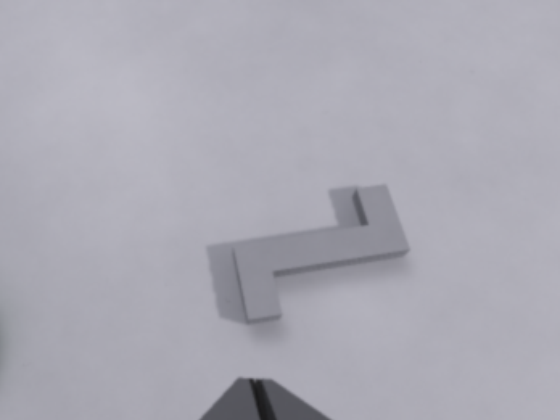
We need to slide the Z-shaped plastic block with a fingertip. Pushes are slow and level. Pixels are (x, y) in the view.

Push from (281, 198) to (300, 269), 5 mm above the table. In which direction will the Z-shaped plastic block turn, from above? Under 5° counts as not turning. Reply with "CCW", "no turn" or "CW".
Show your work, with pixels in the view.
In the view, it goes mostly down.
The center of mass is at (319, 251).
The push's line passes left of the center of mass.
Pushing down, left of the center of mass, turns it counterclockwise.
Answer: CCW
